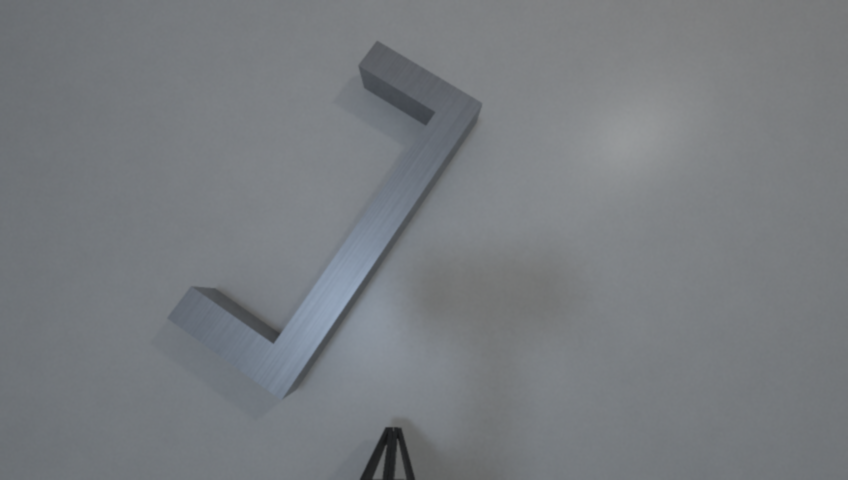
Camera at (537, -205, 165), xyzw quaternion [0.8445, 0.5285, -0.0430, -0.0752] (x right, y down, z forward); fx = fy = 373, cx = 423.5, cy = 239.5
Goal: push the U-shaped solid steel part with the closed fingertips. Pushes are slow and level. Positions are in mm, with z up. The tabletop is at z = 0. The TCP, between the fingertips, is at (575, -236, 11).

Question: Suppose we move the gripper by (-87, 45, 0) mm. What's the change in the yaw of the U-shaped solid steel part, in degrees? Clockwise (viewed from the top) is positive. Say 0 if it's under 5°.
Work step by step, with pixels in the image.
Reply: The push goes from (393, 431) to (402, 186).
In the image, it goes mostly up.
The center of mass is at (357, 222).
The push's line passes right of the center of mass.
Pushing up, right of the center of mass, turns it counterclockwise.
Answer: -8
